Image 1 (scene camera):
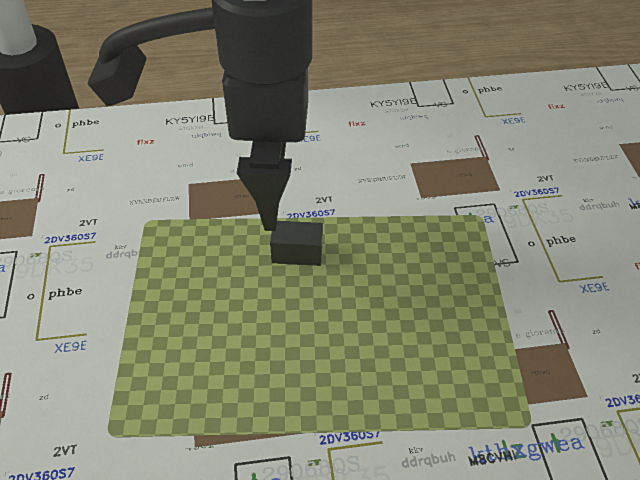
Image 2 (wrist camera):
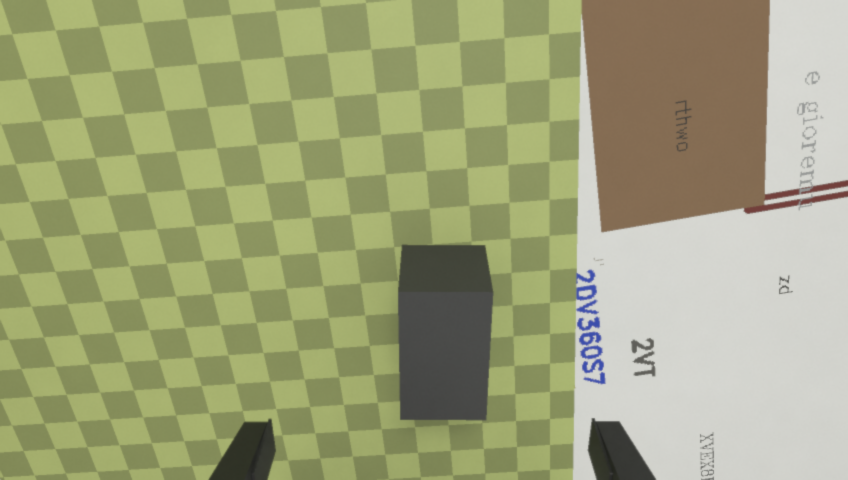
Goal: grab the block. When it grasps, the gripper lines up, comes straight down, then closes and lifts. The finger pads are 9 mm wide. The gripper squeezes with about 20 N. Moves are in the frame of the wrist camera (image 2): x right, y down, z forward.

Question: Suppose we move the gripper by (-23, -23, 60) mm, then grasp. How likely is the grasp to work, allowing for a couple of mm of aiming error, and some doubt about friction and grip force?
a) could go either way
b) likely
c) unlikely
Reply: c

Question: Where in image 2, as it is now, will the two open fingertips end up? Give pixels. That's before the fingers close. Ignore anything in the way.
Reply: (242, 301) and (464, 301)

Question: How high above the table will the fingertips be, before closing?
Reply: 17 mm
